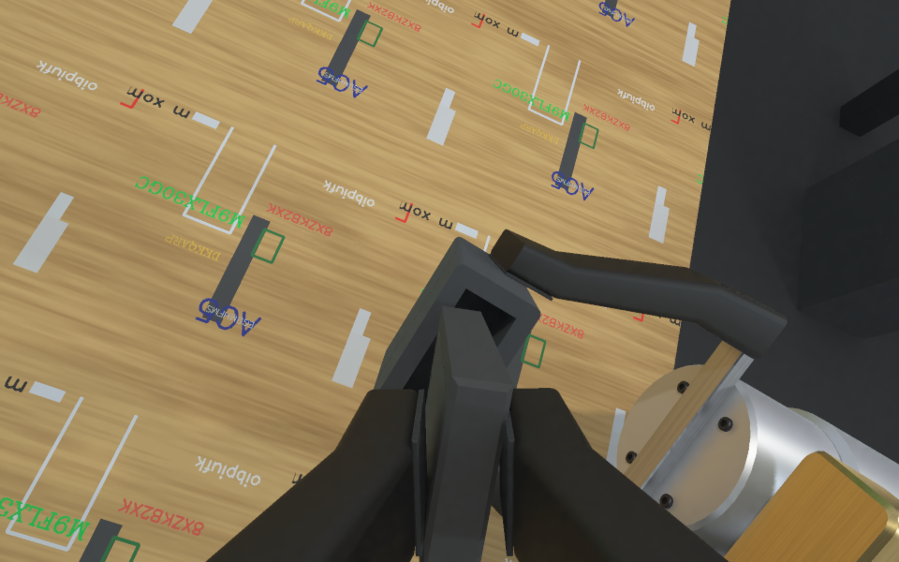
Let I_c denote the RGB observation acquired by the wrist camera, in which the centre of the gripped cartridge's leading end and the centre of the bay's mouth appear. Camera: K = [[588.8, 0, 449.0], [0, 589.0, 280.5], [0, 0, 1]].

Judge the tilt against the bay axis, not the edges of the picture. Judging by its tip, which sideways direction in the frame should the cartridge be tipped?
Right
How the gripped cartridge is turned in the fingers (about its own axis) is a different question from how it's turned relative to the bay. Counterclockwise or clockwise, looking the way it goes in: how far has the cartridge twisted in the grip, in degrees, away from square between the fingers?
clockwise, 10.1 degrees
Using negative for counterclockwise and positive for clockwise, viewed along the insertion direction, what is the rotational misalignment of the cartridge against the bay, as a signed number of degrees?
-22.0°
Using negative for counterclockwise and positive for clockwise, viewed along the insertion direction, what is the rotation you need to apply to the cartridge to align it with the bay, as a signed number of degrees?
+22.0°
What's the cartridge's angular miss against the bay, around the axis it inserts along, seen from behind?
22.0 degrees counterclockwise
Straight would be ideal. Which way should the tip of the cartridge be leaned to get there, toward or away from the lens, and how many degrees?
Toward the lens, 3.2°
